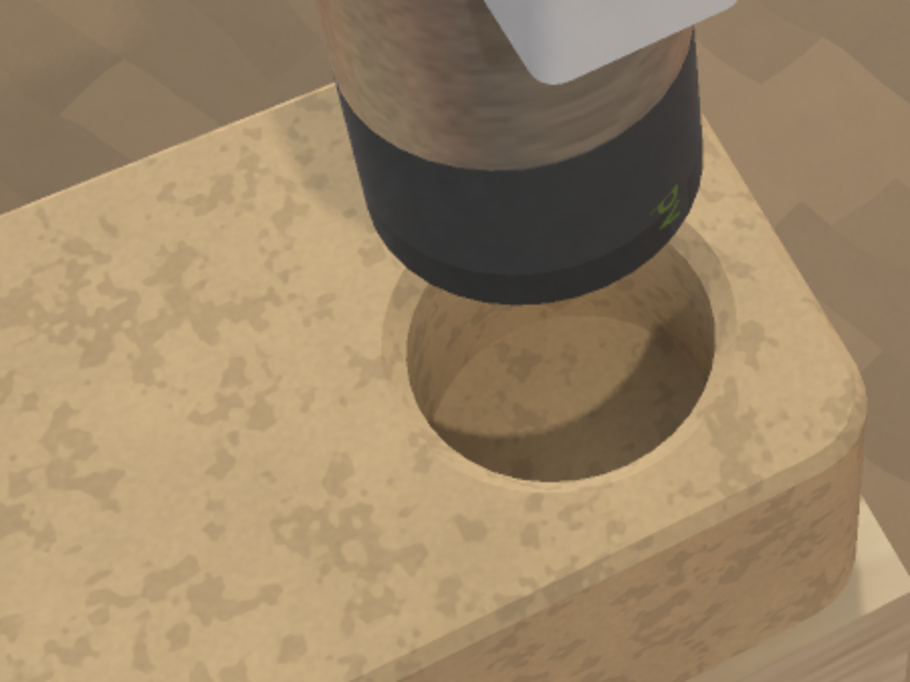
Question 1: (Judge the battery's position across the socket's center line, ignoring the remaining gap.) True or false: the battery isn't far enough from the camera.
True
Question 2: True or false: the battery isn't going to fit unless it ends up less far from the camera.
False
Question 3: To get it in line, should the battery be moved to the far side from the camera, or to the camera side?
To the far side from the camera, 7.1 mm.
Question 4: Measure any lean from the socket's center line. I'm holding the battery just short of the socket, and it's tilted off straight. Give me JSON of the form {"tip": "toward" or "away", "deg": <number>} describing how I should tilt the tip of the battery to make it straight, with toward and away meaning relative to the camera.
{"tip": "away", "deg": 3}
